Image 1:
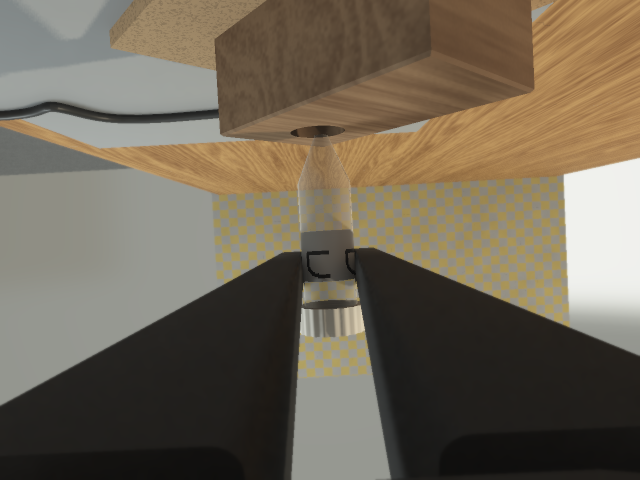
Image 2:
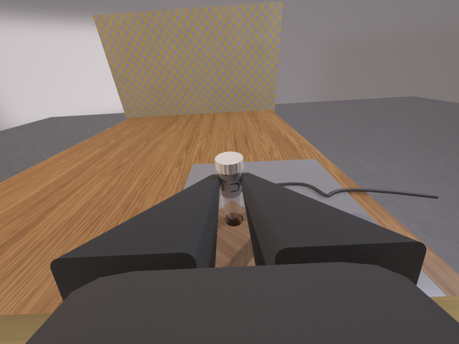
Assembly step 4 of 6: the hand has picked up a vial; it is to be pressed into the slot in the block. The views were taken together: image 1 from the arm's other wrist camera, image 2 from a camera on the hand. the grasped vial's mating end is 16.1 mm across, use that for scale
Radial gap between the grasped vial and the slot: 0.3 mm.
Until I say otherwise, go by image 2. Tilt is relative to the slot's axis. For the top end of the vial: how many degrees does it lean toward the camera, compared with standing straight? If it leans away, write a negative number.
+2.0°
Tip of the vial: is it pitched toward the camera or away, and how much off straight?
Away, 2.0°
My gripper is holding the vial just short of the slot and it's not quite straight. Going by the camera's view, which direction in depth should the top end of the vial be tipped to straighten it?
Away from the camera
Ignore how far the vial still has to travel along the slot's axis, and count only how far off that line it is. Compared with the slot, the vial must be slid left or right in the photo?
Right
